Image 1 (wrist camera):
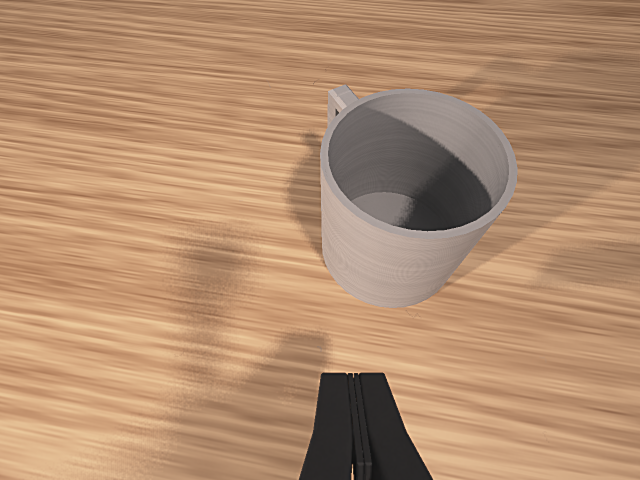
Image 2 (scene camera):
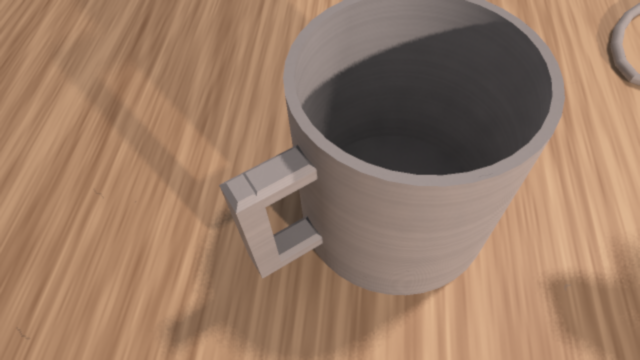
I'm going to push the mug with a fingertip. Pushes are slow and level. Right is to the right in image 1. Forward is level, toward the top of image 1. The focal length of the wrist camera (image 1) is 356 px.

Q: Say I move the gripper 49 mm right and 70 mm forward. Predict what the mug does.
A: It slides, and turns counterclockwise by about 15° (seen from above).
